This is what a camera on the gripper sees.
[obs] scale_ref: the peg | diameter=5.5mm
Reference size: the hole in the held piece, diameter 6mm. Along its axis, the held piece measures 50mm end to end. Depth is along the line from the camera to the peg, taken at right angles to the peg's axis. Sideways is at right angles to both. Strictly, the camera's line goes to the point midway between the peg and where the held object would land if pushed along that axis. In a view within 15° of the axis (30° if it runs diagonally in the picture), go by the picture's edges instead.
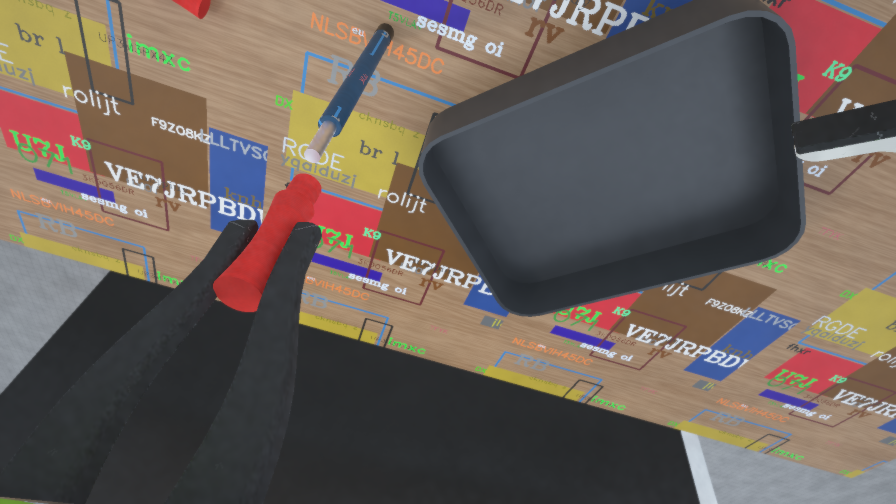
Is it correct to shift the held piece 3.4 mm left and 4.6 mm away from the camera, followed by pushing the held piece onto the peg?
Not yet. That move goes the wrong way. Move the held piece 3.4 mm left and 4.6 mm toward the camera. Then guide it straight on.
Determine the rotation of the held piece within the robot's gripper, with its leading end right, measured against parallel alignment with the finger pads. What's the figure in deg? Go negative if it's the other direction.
3
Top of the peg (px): (312, 156)
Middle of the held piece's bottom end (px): (307, 185)
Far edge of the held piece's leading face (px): (301, 195)
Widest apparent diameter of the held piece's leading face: 31 px
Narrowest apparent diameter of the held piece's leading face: 22 px
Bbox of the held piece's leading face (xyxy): [292, 172, 321, 197]
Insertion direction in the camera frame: [0.10, -0.67, 0.74]
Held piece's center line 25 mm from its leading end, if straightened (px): (280, 233)
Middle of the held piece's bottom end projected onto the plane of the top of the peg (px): (315, 170)
